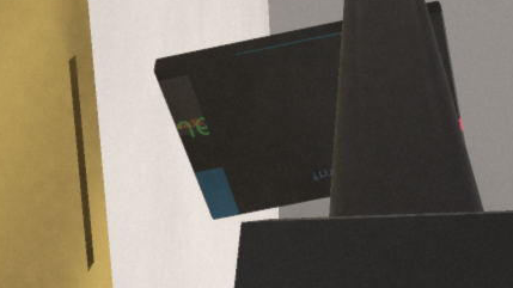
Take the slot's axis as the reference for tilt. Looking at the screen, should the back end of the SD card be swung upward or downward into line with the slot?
downward
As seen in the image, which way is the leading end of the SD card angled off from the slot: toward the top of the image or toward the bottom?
bottom
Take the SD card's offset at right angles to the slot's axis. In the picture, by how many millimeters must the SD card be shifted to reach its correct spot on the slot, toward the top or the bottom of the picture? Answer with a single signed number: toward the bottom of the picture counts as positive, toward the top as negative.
+1.8 mm
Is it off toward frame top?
Yes
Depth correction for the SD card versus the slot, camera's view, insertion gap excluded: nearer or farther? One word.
nearer
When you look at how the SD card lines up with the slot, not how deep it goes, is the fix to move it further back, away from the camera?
No
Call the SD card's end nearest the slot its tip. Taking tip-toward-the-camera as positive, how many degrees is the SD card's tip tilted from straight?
-3 degrees
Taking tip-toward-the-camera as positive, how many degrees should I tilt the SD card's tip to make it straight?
3 degrees
